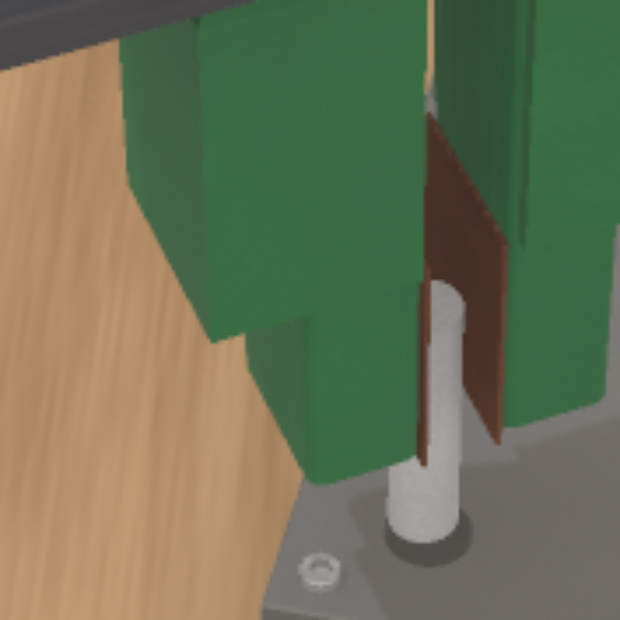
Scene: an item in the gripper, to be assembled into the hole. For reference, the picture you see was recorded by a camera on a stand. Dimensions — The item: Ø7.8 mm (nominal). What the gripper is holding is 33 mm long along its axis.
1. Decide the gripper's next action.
It's lined up and straight, so push it straight in.
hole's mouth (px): [428, 532]
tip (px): [423, 516]
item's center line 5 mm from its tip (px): [423, 486]
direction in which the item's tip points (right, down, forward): [0.02, 0.60, 0.80]
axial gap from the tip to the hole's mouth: 0.0022 m
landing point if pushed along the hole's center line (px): [422, 529]
